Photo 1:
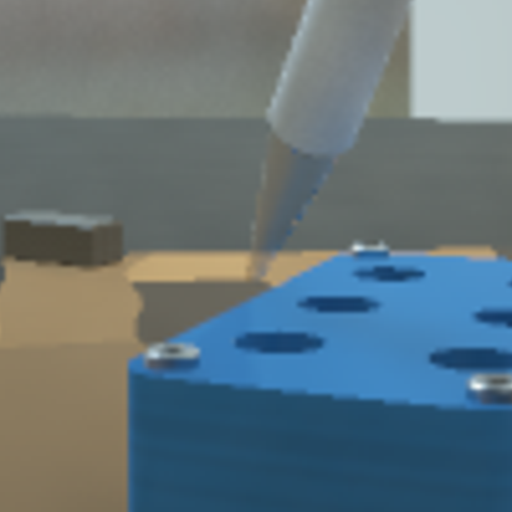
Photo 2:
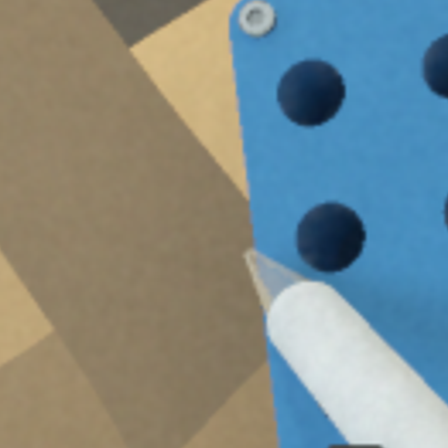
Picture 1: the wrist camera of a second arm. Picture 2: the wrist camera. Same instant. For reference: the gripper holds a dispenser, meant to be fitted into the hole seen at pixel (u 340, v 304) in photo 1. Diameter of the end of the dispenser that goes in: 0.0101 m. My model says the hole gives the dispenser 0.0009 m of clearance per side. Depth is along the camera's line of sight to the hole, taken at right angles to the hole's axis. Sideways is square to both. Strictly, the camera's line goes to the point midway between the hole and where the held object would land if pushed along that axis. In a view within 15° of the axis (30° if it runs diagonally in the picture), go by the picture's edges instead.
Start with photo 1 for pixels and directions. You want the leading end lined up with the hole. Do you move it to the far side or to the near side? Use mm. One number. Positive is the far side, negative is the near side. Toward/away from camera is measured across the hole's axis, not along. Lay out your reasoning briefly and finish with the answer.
Photo 1: leading end at (251,279), hole at (340,304)
Photo 2: leading end at (250,255), hole at (330,237)
Let g be the gap along the axis, d the offset away from photo 1's camera, and s the offset to the right in photo 1
s ≈ -12.6 mm
In photo 1 it looks 3.3 mm out along the axis: 0.98 g + 0.2 d + 0.01 s = 3.3
In photo 2 it looks 9.8 mm out along the axis: 0.27 g + 0.81 d - 0.52 s = 9.8
Solving: g = 2.9 mm, d = 3.1 mm
=> -3.1

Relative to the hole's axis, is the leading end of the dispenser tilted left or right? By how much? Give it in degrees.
15° left

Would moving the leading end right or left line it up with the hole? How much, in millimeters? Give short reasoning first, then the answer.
Leading end at (251,279), hole at (340,304)
Gap along the axis ≈ 2.8 mm
Pushed straight in, it lands at (251,298)
Its miss has a component of 88.5 px left
Scale that way ≈ 7.04 px/mm
Offset = 88.5 / 7.04 = 12.6 mm
=> 12.6 mm right

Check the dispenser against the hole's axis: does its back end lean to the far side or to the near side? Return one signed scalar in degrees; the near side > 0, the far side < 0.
38

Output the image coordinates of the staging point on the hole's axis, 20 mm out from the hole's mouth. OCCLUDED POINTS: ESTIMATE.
(342,162)

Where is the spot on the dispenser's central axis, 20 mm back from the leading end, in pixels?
(289,183)

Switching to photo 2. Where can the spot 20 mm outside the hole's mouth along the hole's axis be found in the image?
(298,219)

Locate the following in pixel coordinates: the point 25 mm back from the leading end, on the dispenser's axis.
(294,305)

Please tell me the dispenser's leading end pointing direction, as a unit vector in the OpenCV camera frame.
[-0.40, -0.25, 0.88]

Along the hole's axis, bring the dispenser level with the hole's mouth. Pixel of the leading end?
(256,257)

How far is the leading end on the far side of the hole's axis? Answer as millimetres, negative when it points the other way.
10.0

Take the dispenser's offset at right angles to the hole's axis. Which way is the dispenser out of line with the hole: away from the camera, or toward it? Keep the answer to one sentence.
It is out of line away from the camera.
